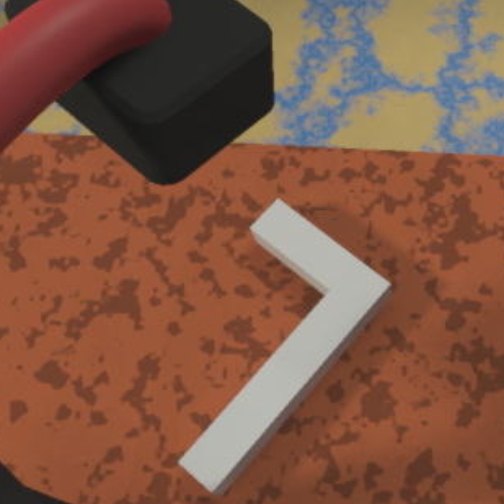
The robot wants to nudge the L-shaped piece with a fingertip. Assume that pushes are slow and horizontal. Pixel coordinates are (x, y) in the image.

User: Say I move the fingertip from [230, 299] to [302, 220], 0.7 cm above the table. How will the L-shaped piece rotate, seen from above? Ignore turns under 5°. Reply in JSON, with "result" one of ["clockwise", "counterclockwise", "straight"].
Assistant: {"result": "clockwise"}
